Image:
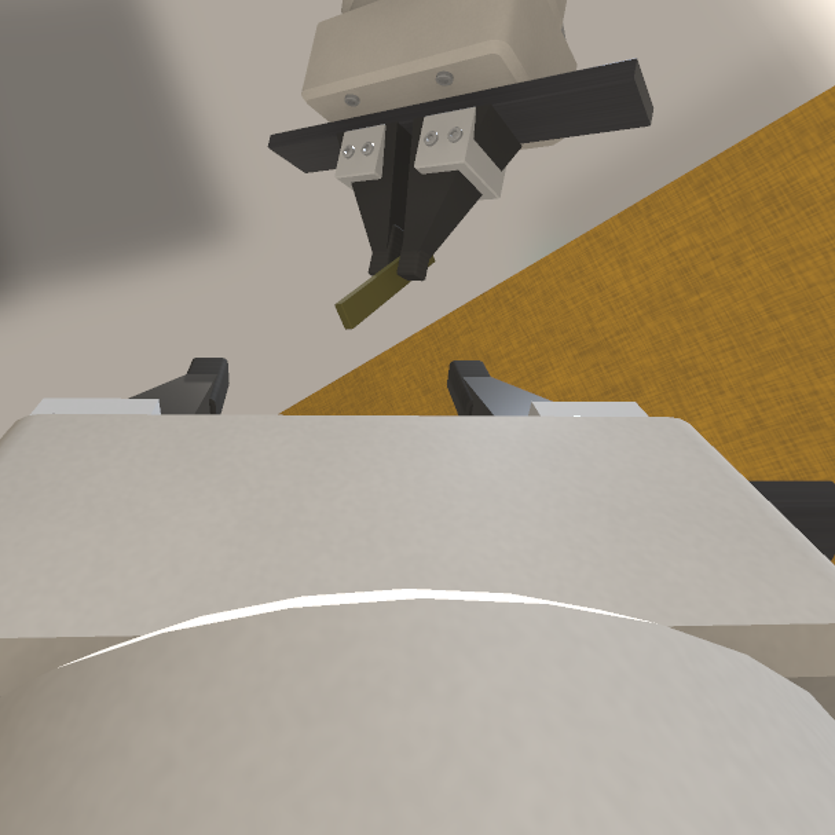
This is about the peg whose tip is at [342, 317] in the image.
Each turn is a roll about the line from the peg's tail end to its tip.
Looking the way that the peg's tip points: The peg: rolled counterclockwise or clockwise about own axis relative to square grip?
Clockwise
